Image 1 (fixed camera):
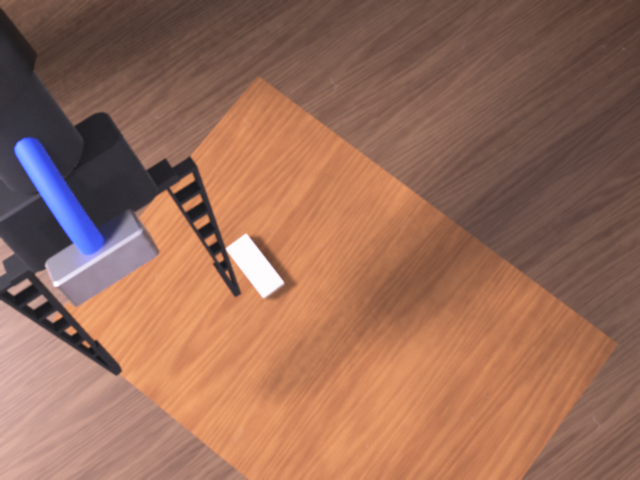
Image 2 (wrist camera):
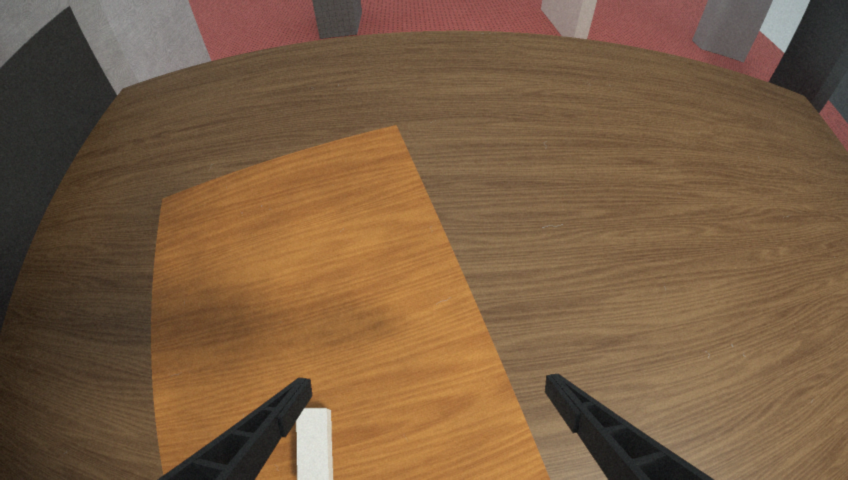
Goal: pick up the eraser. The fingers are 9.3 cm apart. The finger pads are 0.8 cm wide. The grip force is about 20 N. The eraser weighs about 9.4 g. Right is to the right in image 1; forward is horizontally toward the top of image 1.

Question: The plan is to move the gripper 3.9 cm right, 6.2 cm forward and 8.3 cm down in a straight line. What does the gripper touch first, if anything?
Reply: Nothing
